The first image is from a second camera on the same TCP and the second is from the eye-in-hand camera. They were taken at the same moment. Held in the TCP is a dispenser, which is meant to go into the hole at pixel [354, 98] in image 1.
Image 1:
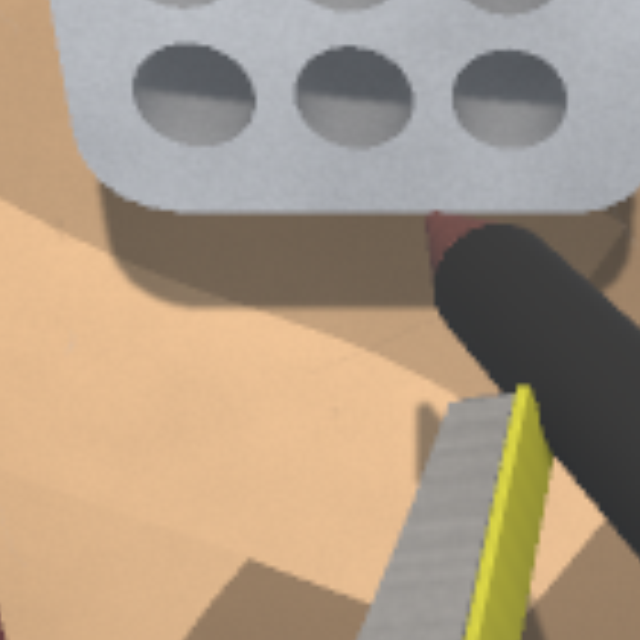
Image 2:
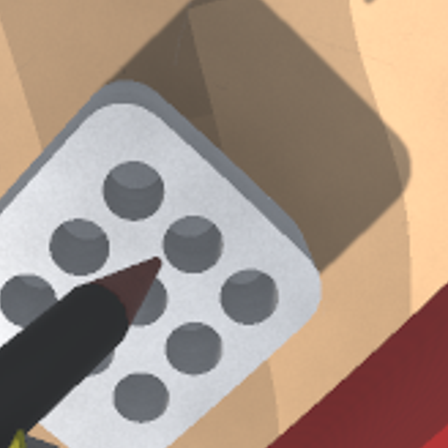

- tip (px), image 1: (435, 221)
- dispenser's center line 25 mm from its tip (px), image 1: (500, 288)
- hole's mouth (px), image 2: (193, 244)
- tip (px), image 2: (157, 262)
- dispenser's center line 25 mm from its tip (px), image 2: (92, 320)
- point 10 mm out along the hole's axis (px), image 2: (195, 262)
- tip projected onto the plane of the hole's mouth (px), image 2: (156, 216)
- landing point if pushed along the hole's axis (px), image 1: (444, 93)
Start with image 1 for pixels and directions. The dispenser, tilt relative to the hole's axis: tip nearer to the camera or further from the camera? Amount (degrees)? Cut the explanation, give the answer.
further, 20°
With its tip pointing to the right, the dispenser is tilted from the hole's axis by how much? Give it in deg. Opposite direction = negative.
-13
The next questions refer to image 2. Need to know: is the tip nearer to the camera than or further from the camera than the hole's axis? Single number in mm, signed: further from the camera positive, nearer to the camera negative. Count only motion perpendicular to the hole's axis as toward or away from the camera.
-6.3
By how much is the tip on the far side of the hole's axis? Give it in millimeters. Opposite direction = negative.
-6.3
